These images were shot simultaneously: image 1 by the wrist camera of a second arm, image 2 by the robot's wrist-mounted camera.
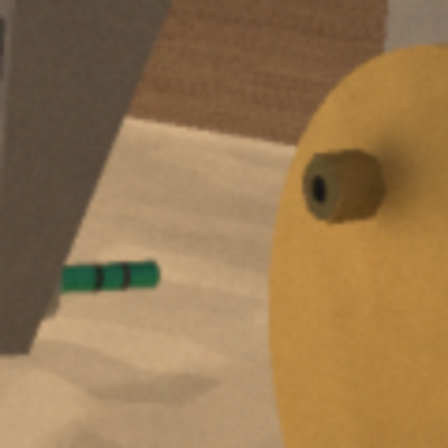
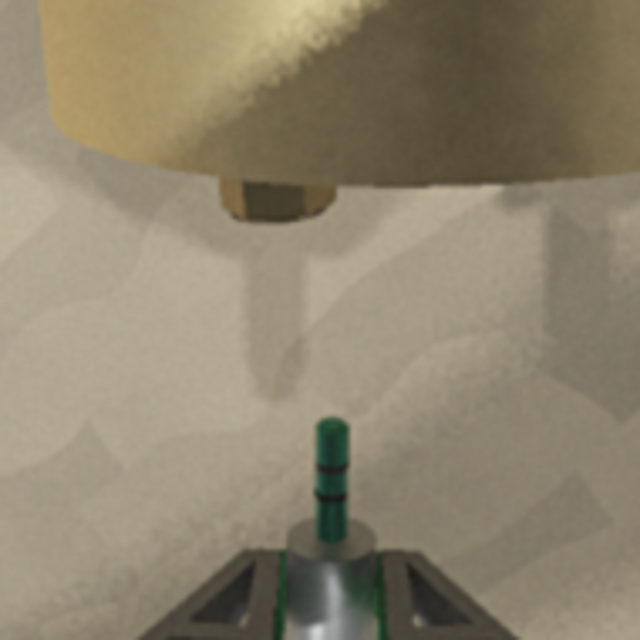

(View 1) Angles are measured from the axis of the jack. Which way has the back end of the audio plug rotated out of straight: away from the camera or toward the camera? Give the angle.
Away from the camera, 3°

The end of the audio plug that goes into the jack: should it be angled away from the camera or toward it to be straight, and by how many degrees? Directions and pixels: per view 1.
Away from the camera, 3°

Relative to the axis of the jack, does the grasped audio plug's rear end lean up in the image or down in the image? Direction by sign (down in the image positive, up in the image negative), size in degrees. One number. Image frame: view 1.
-5

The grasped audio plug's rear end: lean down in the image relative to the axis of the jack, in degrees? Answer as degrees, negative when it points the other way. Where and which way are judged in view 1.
-5
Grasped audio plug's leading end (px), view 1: x=157, y=273
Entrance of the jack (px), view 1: x=319, y=189
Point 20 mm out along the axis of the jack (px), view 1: x=187, y=207
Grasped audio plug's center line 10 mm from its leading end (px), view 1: x=80, y=278
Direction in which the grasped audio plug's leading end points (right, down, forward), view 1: [0.88, 0.04, 0.46]
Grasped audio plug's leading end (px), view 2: x=332, y=421
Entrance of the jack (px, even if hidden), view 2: x=279, y=208
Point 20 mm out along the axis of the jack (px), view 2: x=300, y=413
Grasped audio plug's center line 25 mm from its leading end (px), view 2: x=330, y=618
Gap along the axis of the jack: 25.2 mm
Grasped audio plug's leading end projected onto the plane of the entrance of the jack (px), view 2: x=310, y=182
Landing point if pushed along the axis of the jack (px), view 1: x=326, y=246
